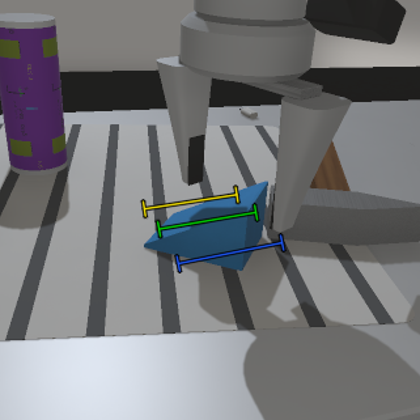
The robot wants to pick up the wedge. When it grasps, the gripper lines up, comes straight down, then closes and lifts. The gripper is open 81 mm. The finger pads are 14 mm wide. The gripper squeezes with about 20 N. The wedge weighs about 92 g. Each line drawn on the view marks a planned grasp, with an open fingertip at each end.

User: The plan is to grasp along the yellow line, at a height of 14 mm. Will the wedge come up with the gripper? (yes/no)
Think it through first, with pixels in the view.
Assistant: Open fingertips: (144, 208) and (236, 194)
Way in: clear.
Between the pads: nothing. They close 1 mm short of it.
Answer: no
